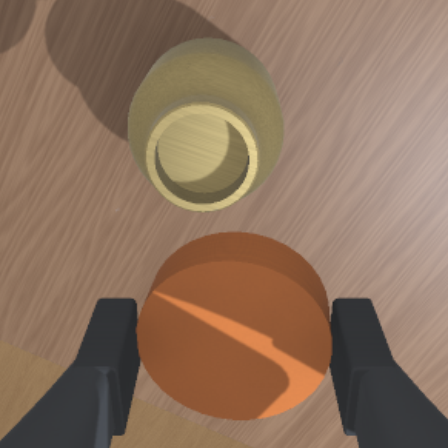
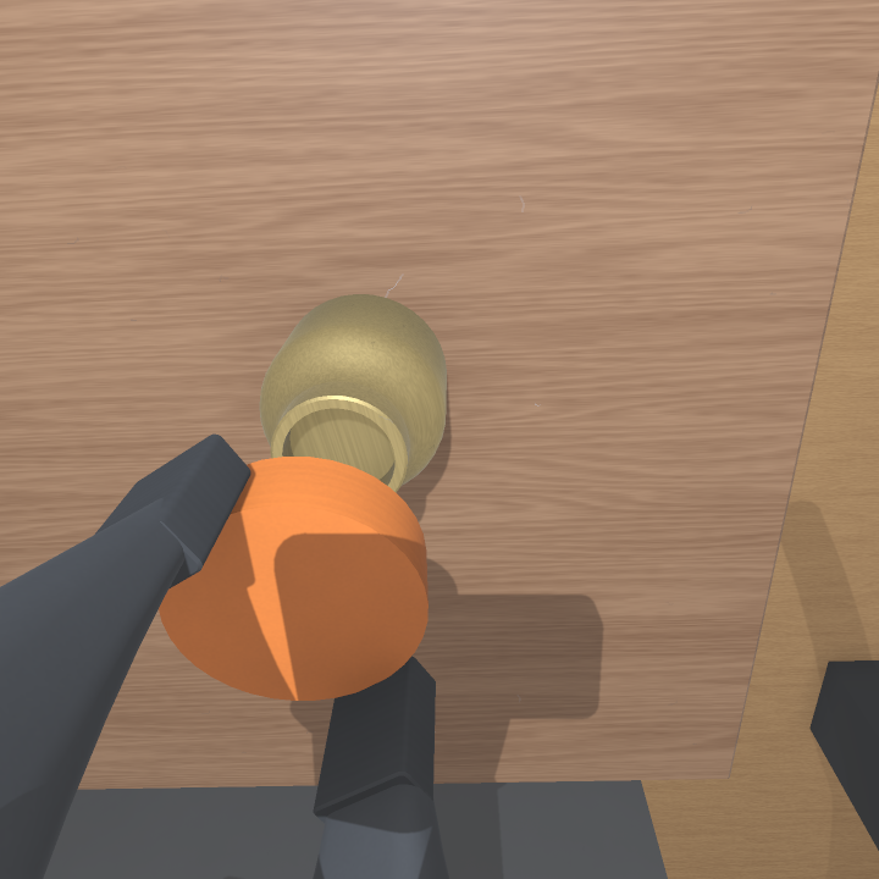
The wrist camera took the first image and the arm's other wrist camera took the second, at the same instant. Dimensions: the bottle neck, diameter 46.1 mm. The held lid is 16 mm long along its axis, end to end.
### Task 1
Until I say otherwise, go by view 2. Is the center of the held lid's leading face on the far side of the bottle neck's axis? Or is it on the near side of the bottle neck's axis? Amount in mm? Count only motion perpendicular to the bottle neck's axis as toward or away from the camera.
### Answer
22.0 mm to the near side
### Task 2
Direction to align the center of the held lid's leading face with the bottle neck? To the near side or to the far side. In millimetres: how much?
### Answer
22.0 mm to the far side
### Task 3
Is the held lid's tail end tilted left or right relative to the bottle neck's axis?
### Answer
Right
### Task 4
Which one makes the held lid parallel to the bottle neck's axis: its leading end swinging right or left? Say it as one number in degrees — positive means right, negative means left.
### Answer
4
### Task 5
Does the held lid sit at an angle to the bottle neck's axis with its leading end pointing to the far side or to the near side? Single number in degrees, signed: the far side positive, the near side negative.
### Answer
-3
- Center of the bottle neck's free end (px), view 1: x=201, y=160
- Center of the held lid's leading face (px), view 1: x=238, y=311
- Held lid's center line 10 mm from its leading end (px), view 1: x=235, y=332
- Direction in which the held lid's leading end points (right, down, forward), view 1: [0.09, -0.47, 0.88]
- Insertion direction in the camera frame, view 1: [0.00, -0.47, 0.88]
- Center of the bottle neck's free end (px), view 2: x=338, y=459
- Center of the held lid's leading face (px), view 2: x=306, y=556
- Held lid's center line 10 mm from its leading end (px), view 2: x=299, y=590
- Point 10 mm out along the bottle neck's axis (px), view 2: x=334, y=474
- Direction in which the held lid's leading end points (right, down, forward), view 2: [-0.04, -0.52, 0.85]
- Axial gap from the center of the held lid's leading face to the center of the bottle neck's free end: 82.0 mm
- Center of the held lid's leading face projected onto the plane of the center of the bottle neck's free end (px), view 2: x=354, y=402
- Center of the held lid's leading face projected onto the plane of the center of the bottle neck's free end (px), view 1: x=237, y=199
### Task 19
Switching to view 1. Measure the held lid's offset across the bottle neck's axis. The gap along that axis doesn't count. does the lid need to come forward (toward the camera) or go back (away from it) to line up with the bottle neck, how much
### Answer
forward, 15.9 mm
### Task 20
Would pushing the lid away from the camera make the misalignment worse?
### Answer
Yes
